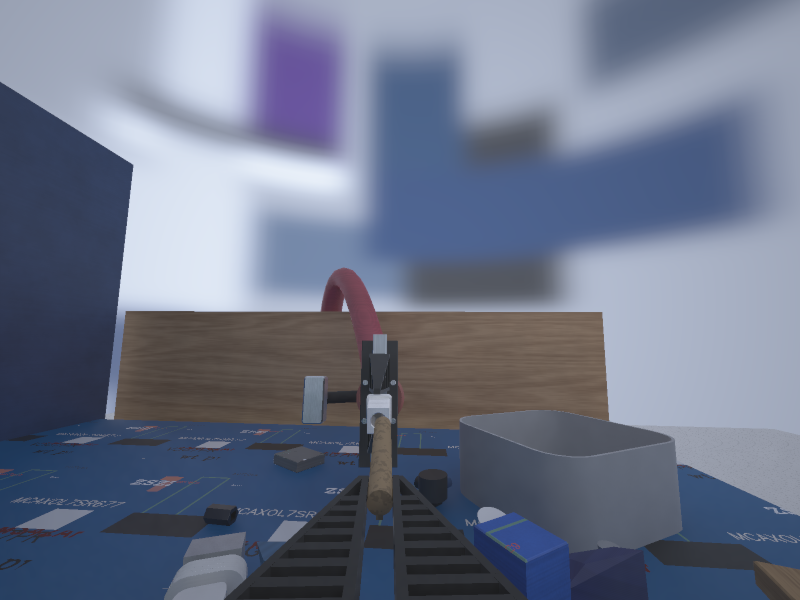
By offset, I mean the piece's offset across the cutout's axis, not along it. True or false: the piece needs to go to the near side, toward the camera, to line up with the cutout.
False
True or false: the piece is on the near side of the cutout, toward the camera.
True
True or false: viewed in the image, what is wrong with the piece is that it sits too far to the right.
True
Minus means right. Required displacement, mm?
2.8 mm
